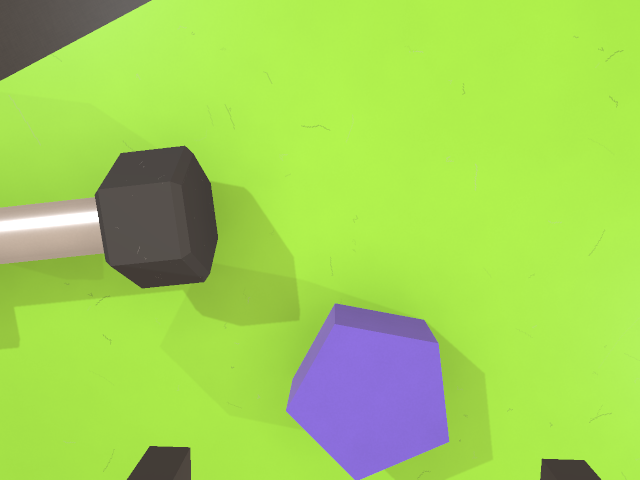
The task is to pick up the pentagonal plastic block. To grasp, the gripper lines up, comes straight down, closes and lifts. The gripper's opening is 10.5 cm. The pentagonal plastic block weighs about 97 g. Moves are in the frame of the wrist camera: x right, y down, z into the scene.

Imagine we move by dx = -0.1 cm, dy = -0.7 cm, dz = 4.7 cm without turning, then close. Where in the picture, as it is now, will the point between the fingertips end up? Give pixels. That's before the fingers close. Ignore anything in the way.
(350, 405)

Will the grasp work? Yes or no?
No
